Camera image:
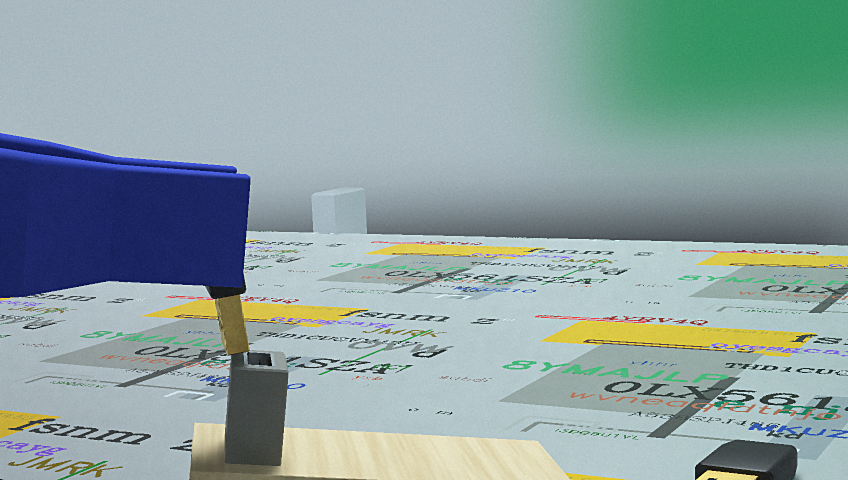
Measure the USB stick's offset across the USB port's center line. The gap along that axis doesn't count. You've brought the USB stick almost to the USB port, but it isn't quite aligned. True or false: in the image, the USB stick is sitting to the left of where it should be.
True

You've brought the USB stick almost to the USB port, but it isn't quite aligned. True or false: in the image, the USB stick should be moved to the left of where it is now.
False

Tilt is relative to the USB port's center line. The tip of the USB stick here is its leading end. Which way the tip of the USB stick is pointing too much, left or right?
It points too much to the right.
